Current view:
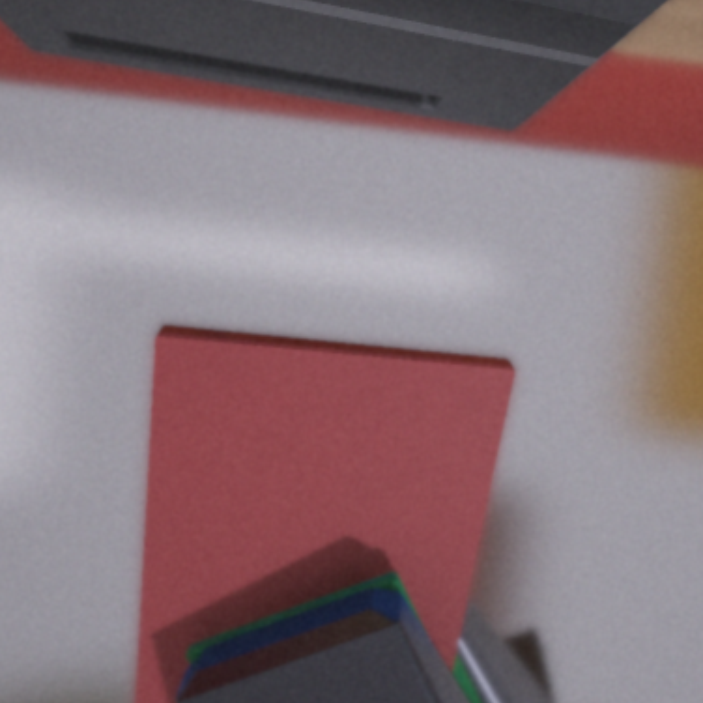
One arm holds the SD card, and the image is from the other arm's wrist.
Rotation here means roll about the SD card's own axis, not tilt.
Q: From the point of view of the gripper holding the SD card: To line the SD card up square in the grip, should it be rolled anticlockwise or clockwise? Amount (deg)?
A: Anticlockwise, 6 degrees
